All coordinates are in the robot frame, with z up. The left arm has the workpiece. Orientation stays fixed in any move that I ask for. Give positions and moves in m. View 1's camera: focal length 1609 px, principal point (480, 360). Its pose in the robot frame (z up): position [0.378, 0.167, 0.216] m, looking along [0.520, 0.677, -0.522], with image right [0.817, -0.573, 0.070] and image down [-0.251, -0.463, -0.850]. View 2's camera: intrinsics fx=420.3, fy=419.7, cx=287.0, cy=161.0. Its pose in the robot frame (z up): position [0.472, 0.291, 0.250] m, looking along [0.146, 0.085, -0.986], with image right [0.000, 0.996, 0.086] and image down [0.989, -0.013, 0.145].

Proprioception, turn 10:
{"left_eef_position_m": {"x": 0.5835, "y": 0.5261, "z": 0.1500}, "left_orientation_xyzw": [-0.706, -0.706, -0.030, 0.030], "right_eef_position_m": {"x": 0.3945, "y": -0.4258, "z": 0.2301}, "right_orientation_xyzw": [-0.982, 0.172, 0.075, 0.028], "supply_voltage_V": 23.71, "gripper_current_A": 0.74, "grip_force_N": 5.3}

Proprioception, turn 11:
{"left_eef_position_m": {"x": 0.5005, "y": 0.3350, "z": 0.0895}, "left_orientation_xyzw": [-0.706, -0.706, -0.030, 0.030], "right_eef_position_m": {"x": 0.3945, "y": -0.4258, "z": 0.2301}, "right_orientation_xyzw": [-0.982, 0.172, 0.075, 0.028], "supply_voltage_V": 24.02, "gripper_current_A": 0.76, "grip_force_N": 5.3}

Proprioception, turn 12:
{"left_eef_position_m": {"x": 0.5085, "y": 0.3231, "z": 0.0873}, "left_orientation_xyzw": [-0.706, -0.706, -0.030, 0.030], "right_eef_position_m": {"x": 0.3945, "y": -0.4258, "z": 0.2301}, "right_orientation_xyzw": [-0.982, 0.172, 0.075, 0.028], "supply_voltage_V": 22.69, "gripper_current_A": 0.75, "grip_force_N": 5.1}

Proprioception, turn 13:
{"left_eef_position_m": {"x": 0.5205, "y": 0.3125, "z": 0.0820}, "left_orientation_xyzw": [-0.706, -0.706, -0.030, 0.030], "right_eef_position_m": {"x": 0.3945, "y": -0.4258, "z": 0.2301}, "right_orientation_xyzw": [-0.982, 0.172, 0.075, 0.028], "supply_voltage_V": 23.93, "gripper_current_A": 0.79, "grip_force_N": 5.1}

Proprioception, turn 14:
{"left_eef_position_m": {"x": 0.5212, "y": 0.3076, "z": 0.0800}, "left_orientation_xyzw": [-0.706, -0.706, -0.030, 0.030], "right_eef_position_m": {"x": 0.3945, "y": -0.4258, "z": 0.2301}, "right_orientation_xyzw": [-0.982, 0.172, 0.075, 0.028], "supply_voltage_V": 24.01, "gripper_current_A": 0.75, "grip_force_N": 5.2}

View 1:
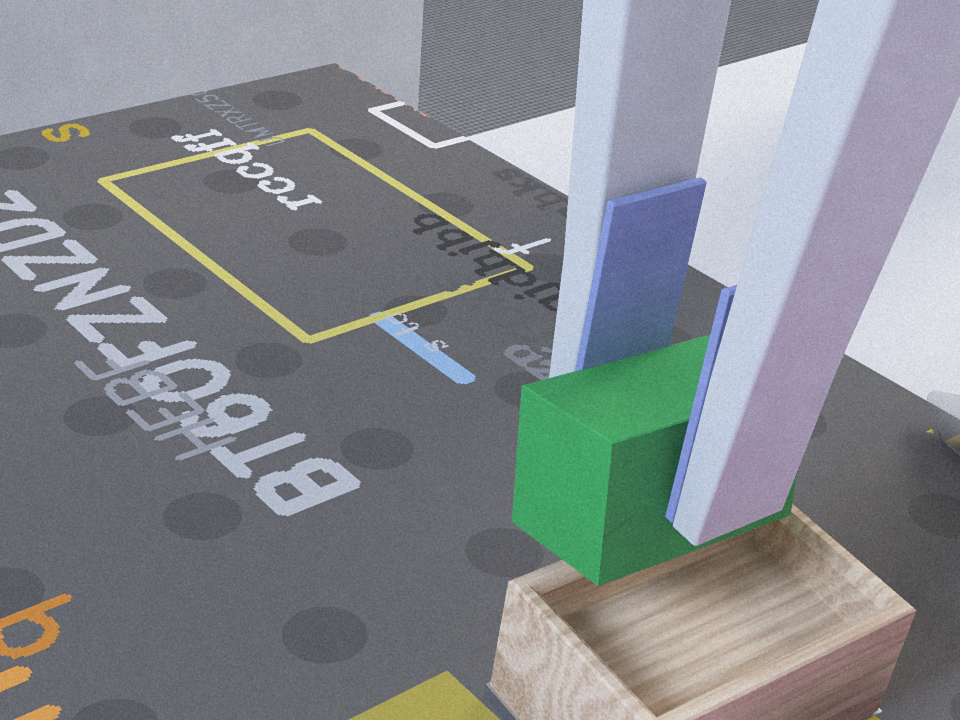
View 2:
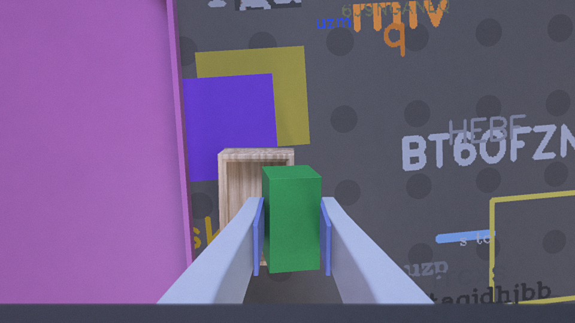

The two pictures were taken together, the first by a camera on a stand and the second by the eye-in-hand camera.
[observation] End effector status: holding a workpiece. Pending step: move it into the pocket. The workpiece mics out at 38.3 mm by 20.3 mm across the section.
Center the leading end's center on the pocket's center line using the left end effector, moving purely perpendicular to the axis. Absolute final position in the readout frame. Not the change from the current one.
{"x": 0.5241, "y": 0.2947, "z": 0.0789}

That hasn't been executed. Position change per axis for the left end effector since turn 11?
{"x": 0.0207, "y": -0.0274, "z": -0.0095}

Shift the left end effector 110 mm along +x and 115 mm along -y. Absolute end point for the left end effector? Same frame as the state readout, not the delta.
{"x": 0.6312, "y": 0.1926, "z": 0.0800}

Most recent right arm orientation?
[-0.982, 0.172, 0.075, 0.028]
